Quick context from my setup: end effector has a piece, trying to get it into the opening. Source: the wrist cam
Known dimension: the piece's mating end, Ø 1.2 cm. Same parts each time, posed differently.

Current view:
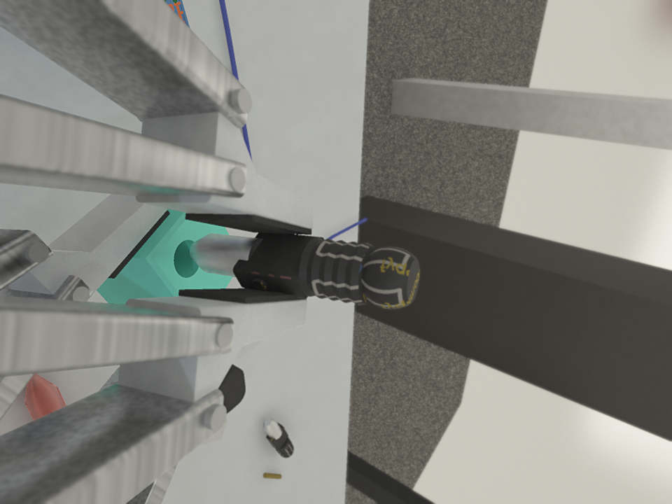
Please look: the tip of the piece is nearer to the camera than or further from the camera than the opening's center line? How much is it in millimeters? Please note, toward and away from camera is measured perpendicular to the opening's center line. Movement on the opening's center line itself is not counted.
3.7 mm nearer
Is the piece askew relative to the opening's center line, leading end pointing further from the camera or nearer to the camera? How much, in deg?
3° further
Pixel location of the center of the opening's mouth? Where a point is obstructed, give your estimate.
(187, 258)

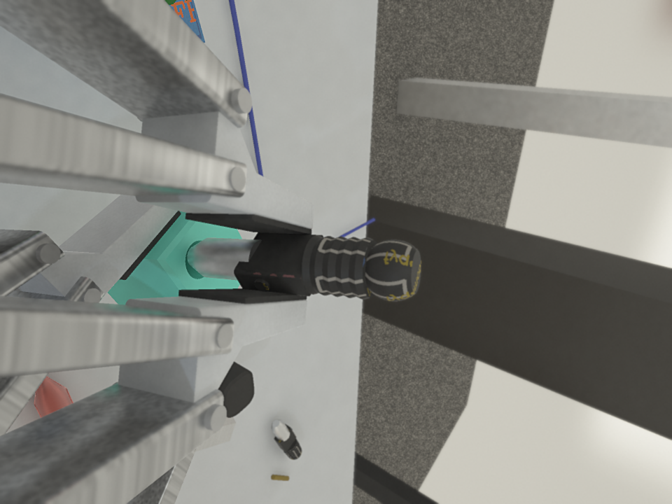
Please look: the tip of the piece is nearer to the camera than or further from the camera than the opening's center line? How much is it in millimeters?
4.4 mm nearer
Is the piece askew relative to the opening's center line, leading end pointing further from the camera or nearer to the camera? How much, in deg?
0°
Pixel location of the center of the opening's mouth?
(199, 259)

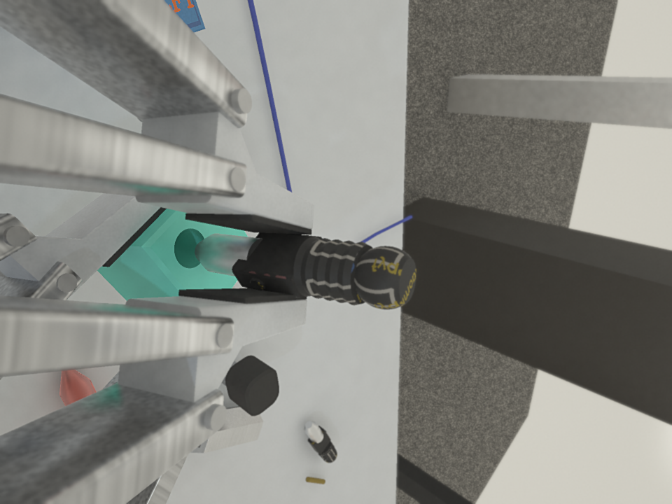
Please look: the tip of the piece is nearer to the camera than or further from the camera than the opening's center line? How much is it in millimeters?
3.8 mm further
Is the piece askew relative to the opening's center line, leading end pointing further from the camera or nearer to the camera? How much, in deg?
0°
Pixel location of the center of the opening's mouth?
(190, 248)

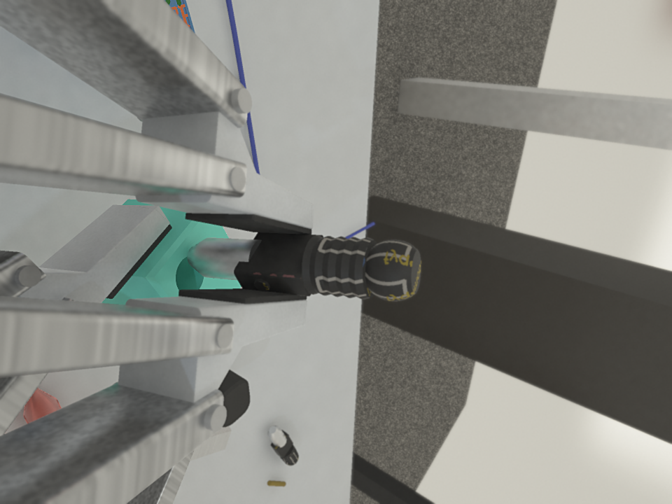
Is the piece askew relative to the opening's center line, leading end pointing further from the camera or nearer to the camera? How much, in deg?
0°
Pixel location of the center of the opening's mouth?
(190, 275)

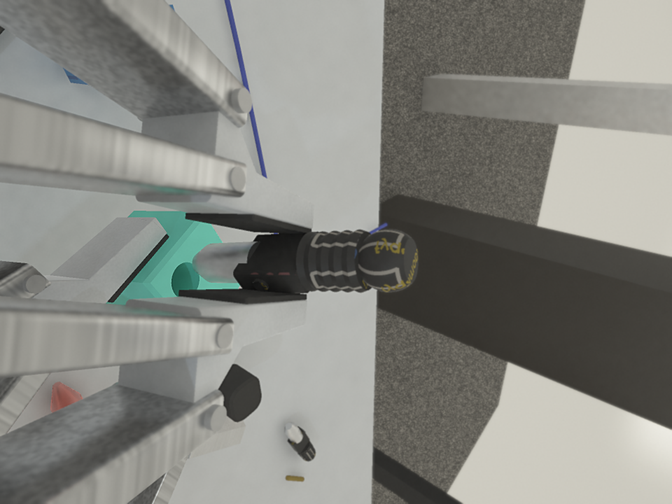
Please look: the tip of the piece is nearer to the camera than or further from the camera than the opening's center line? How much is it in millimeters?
6.0 mm nearer
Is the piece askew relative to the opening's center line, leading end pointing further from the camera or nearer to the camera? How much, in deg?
2° further
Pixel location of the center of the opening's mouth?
(185, 280)

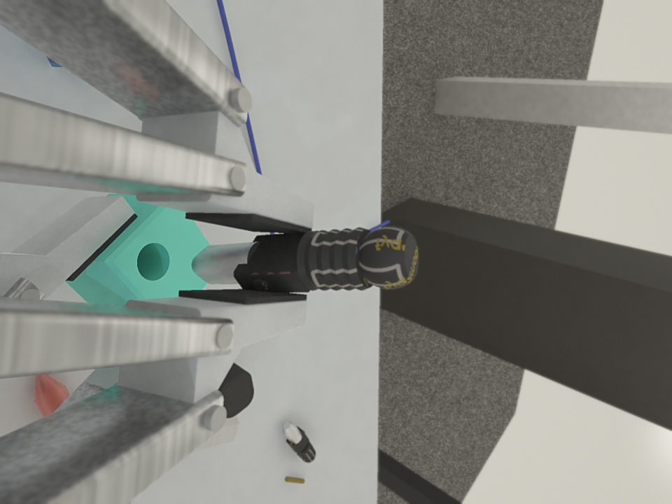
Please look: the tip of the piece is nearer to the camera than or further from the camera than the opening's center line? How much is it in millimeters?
3.3 mm further
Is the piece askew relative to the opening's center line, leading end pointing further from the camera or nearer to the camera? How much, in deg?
1° nearer
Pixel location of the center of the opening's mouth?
(153, 261)

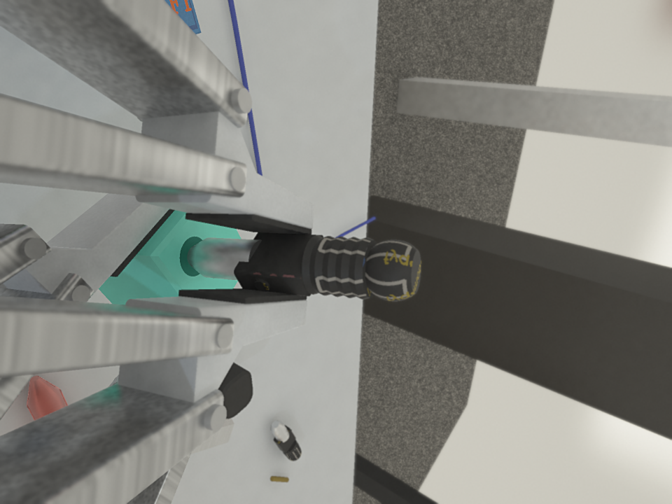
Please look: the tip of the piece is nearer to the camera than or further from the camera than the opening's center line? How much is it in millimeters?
0.0 mm
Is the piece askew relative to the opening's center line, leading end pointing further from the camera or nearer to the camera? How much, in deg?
0°
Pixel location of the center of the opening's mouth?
(194, 256)

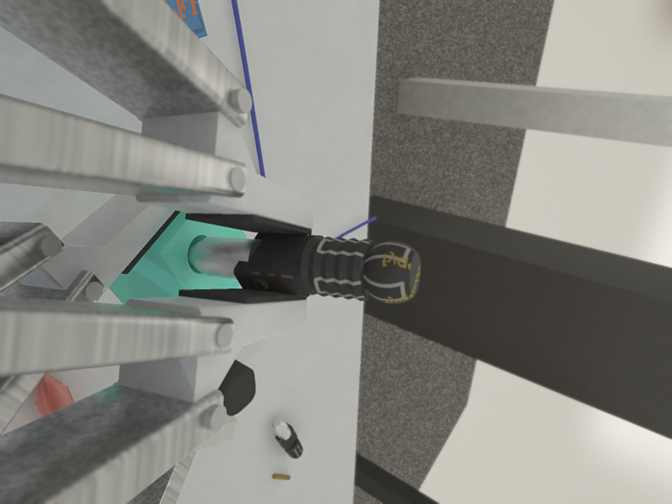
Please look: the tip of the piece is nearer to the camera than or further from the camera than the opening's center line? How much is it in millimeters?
2.7 mm nearer
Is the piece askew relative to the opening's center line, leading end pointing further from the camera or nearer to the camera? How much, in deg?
1° further
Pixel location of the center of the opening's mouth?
(201, 254)
